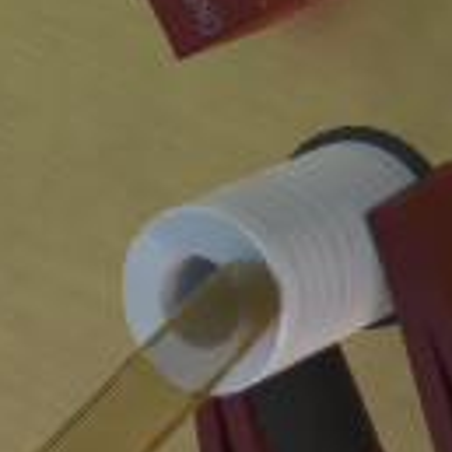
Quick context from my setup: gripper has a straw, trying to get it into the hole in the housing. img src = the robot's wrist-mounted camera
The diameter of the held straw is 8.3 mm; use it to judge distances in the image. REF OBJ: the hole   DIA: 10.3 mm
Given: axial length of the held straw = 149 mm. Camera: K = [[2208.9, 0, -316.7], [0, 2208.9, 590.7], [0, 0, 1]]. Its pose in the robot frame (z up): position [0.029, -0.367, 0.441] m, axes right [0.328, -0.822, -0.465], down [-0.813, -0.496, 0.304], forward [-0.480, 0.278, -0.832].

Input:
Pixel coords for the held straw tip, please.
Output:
(247, 295)

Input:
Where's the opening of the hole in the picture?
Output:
(199, 302)

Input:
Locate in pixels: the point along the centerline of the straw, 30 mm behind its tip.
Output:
(119, 429)

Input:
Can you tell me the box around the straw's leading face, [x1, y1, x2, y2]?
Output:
[210, 259, 284, 330]

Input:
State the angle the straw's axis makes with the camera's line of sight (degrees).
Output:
35.0 degrees

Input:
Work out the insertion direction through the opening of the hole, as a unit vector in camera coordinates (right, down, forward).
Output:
[0.72, -0.35, 0.60]

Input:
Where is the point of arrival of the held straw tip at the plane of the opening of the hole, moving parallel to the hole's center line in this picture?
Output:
(252, 292)

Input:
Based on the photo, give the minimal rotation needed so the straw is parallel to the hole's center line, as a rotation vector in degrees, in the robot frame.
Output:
[-12, 4, -4]

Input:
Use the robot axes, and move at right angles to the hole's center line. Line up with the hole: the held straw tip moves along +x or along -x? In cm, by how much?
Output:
-x, 0.43 cm

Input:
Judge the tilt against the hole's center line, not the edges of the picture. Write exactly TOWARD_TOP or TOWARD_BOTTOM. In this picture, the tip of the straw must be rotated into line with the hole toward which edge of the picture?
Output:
TOWARD_BOTTOM

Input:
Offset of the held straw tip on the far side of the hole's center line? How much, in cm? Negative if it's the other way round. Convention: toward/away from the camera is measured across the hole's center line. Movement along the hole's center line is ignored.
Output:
-0.68

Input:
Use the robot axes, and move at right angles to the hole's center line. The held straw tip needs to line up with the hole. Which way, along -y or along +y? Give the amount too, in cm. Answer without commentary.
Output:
+y, 0.49 cm

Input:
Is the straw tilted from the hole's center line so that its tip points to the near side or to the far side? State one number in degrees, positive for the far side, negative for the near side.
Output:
+3.9

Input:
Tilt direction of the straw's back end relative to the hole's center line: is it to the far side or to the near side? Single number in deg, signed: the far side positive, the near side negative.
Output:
-3.9

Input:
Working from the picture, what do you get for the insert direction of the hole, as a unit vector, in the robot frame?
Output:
[0.23, -0.25, -0.94]

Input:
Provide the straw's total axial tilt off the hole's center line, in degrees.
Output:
12.8 degrees
